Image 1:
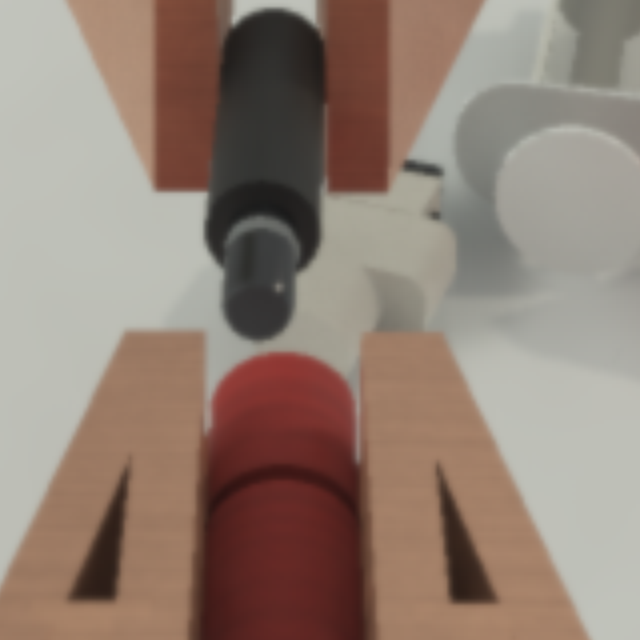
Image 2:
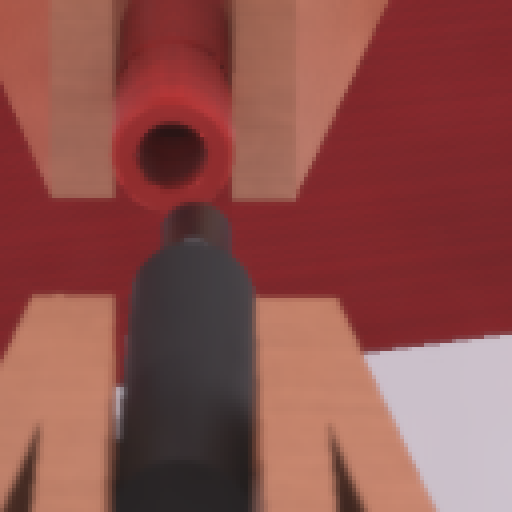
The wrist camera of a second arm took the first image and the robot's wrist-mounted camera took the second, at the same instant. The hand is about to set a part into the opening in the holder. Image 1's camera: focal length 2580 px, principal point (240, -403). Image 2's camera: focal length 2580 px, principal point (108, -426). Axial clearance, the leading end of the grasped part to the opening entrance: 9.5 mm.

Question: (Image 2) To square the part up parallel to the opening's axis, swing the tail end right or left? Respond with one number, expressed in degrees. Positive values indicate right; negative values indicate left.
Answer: 2
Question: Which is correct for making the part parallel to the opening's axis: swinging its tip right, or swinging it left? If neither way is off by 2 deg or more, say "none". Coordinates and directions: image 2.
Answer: none
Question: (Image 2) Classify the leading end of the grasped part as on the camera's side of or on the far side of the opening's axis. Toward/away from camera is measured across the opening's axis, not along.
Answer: Far side
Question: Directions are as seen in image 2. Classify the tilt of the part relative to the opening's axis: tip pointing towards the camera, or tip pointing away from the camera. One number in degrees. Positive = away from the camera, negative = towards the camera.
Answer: -2
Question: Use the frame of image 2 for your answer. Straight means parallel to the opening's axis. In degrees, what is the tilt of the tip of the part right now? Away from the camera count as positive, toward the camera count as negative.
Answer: -2°
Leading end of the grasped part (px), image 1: (257, 313)
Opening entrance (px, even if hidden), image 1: (283, 408)
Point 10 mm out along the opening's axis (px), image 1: (283, 299)
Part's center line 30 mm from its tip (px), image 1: (273, 65)
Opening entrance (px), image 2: (172, 157)
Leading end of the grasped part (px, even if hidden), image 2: (196, 229)
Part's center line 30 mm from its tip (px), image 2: (182, 507)
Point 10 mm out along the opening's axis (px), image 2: (171, 223)
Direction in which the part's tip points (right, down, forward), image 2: [0.06, -0.22, 0.97]
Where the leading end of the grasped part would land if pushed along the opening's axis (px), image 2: (195, 166)
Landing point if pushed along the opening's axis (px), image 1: (255, 417)
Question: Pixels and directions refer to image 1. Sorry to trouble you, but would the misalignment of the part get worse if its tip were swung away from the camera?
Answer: No
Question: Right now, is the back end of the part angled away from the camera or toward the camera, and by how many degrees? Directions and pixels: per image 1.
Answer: Away from the camera, 2 degrees
